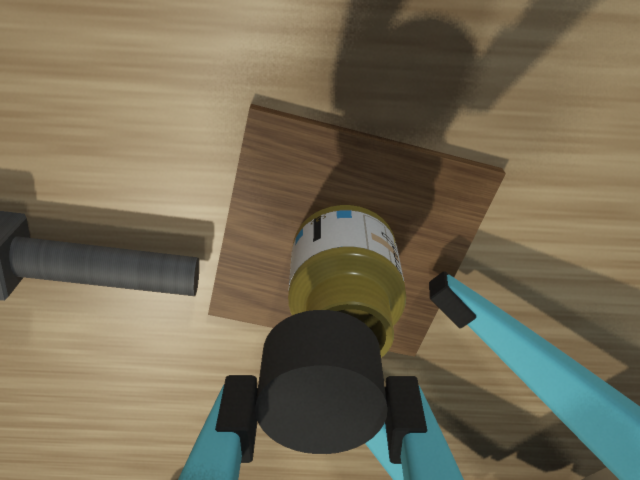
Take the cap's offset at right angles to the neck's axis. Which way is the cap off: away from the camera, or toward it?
toward

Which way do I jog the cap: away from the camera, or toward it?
away

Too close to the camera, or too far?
Too close.

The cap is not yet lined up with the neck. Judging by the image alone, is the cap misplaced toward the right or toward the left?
Toward the left

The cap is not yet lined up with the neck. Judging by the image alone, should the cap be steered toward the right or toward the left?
Toward the right
